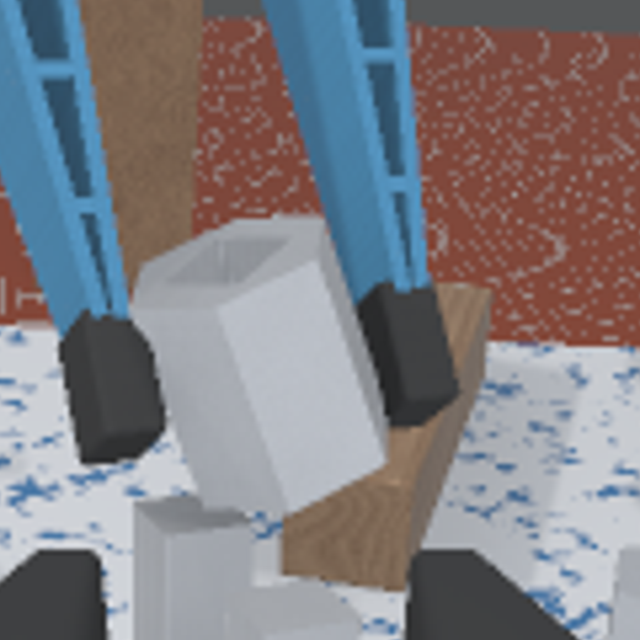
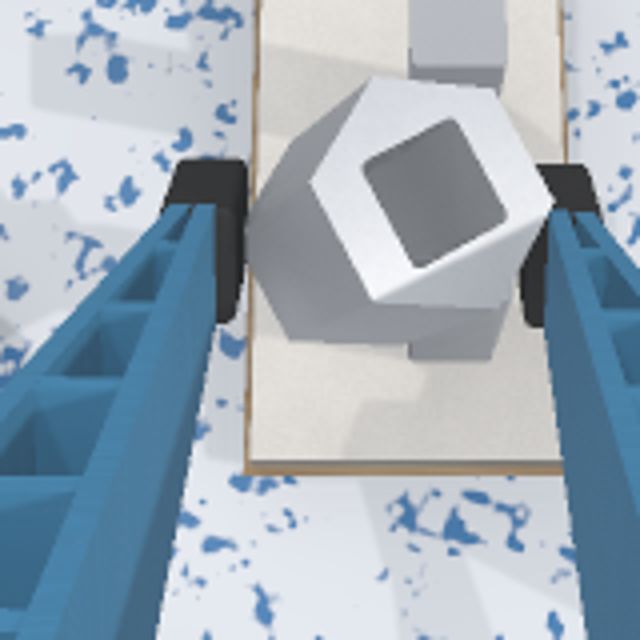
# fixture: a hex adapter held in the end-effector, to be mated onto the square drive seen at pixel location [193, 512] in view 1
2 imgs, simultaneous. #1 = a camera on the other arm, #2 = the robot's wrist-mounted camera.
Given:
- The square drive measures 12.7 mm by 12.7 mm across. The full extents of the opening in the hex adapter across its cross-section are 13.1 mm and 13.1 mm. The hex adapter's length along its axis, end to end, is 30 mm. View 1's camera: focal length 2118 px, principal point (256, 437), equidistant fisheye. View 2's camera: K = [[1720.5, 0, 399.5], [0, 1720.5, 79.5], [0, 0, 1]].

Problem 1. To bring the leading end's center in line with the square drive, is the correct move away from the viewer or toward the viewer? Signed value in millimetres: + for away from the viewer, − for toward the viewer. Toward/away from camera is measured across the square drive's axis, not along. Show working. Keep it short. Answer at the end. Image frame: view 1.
View 1: leading end at (297, 461), square drive at (193, 512)
View 2: leading end at (344, 244), square drive at (463, 251)
Let g be the gap along the axis, d the offset away from view 1's camera, and s the offset to the right in view 1
s ≈ 13.7 mm
In view 1 it looks 6.9 mm out along the axis: 0.93 g + 0.37 d - 0.01 s = 6.9
In view 2 it looks -2.0 mm out along the axis: 0.23 g - 0.95 d + 0.21 s = -2.0
Solving: g = 5.0 mm, d = 6.4 mm
Answer: -6.4

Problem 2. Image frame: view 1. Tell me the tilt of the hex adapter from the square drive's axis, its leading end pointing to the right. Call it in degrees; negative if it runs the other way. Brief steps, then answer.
Leading end at (297, 461)
30 mm back along its center line: (227, 262)
If it were straight, that would be at (305, 243)
The difference has a component of 77.9 px to the left
At about 7.81 px/mm, that's 77.9 / 7.81 = 10.0 mm
Its rear end leans asin(10.0 / 30) = 19° that way, so its leading end points to the right
Answer: 19

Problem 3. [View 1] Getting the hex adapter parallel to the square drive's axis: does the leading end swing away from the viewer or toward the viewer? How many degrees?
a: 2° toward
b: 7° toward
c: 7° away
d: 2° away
b

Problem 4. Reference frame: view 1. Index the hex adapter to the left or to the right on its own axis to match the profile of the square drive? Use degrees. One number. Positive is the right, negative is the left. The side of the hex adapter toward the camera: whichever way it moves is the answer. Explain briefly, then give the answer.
Across its leading end, its midline runs from (219, 458) to (380, 465)
Matched to the square drive, that would run from (257, 432) to (341, 493)
So it's rolled about 31° to the right
Answer: -31
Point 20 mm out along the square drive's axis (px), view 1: (195, 367)
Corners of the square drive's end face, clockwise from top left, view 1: (131, 501), (219, 489), (257, 523), (165, 536)
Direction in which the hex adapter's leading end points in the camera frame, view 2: [-0.36, 0.27, 0.89]
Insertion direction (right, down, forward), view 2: [-0.01, 0.32, 0.95]
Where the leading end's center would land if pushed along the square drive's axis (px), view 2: (344, 253)
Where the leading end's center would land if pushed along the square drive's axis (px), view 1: (296, 497)

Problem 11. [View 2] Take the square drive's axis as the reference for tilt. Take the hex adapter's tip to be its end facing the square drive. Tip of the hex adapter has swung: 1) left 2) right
1

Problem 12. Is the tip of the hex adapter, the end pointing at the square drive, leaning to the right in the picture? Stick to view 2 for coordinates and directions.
No

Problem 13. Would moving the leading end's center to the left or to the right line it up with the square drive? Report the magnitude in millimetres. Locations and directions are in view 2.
Right, 15.1 mm
